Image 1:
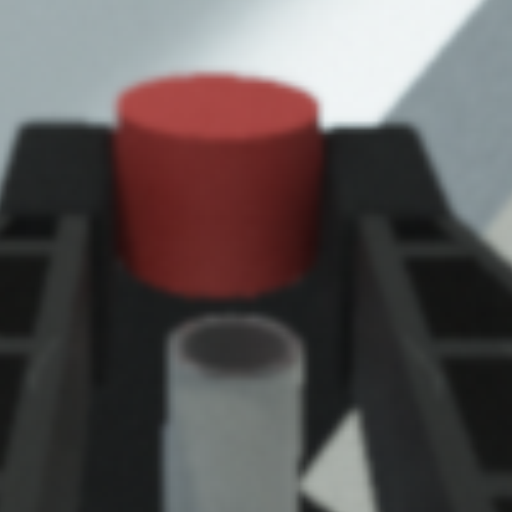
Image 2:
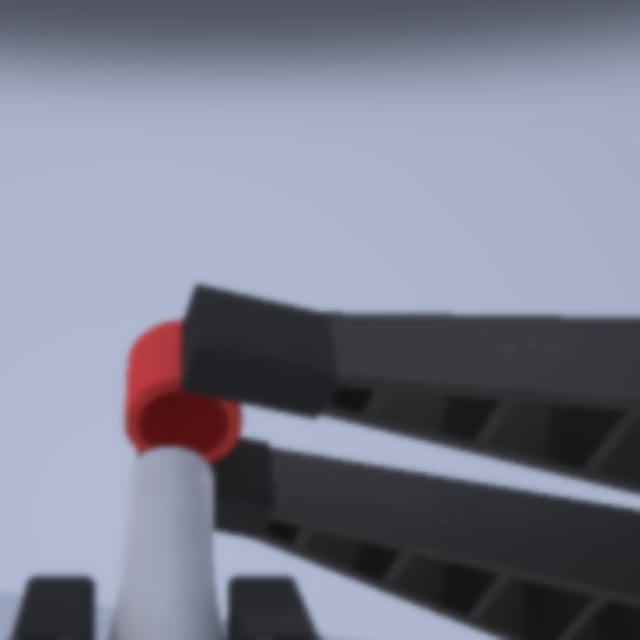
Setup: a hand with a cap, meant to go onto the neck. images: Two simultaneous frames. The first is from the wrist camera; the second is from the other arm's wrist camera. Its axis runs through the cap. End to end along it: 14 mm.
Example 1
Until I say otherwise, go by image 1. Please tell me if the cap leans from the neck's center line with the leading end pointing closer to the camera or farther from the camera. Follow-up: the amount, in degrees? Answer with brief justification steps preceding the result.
If it were straight, the cap would be seen about 66° from end-on
It's seen about 66° from end-on
Its tail end leans 66 - 66 = 0°
Answer: 0°

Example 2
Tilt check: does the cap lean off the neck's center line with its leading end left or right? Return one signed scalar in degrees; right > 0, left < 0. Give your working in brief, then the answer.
Leading end at (217, 253)
10 mm back along its center line: (218, 143)
If it were straight, that would be at (219, 143)
The difference has a component of 0.5 px left
At about 12.01 px/mm, that's 0.5 / 12.01 = 0.0 mm
Its tail end leans asin(0.0 / 10) = 0° that way
Answer: 0

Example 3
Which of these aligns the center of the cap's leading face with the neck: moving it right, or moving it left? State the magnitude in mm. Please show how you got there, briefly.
Leading end at (217, 253), neck at (235, 344)
Gap along the axis ≈ 9.2 mm
Pushed straight on, it lands at (215, 351)
Its miss has a component of 19.4 px left
Scale that way ≈ 11.48 px/mm
Offset = 19.4 / 11.48 = 1.7 mm
Answer: Right, 1.7 mm
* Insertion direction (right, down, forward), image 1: [-0.01, 0.96, 0.29]
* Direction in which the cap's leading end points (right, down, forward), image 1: [0.00, 0.96, 0.28]
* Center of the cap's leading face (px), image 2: (182, 425)
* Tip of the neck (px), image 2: (170, 477)
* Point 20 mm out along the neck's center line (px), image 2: (172, 384)
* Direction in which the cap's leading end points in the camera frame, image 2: [-0.04, 0.73, -0.68]
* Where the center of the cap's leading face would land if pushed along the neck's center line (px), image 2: (182, 470)

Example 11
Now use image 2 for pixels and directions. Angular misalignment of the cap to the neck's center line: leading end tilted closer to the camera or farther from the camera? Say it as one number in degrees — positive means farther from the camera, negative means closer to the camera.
0

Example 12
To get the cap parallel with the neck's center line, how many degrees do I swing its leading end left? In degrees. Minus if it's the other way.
0
